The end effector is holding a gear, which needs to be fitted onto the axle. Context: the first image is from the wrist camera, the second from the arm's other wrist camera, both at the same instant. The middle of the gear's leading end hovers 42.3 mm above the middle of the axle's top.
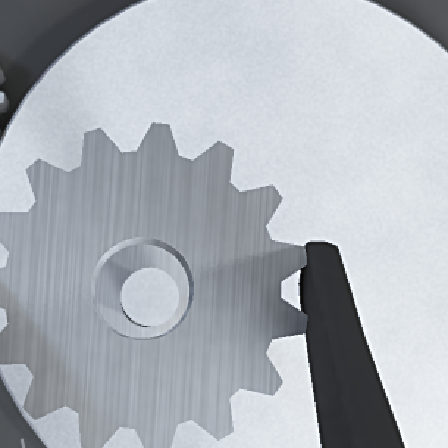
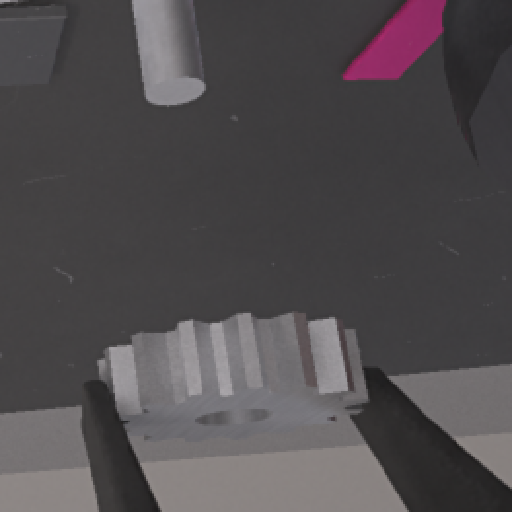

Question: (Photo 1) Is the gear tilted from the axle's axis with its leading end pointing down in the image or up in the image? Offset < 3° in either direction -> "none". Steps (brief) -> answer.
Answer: Leading end at (142, 291)
10 mm back along its center line: (142, 288)
If it were straight, that would be at (142, 288)
The difference has a component of 0.1 px up in the image
At about 9.45 px/mm, that's 0.1 / 9.45 = 0.0 mm
Its tail end leans asin(0.0 / 10) = 0° that way
Answer: none
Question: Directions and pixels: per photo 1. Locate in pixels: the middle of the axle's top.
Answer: (150, 296)
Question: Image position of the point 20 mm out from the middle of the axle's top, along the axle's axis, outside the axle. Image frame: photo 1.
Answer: (151, 294)
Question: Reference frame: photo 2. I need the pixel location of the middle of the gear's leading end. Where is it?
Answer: (223, 349)
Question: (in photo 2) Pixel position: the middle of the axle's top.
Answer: (175, 91)
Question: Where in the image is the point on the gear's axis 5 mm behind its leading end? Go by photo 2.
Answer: (228, 383)
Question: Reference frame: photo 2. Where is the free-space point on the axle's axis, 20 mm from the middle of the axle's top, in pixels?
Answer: (192, 208)
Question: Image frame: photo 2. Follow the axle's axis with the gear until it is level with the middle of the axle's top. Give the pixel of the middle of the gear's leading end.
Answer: (184, 91)
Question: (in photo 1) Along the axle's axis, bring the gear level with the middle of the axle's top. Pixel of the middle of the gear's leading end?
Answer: (141, 297)
